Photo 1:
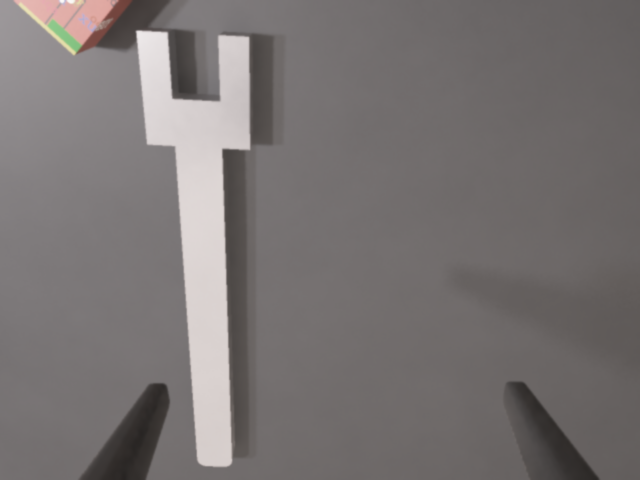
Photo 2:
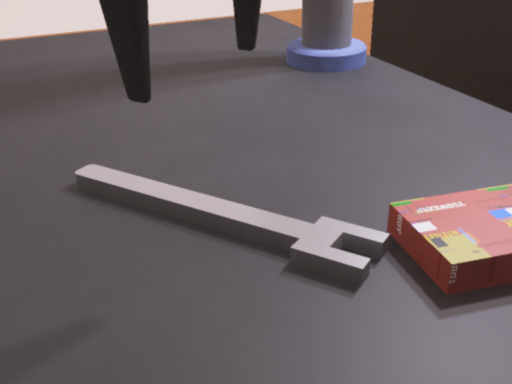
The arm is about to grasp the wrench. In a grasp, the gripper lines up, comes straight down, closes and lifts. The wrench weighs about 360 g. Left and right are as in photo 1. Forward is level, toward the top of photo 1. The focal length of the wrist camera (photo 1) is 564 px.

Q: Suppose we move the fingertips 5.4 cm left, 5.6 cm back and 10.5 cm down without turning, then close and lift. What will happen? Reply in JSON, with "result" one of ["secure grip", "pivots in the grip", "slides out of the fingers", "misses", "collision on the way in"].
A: {"result": "secure grip"}

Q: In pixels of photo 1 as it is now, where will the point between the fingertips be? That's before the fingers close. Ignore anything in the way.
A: (214, 325)

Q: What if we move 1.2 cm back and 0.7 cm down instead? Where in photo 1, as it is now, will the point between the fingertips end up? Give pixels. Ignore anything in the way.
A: (334, 408)

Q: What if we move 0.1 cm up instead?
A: (335, 396)
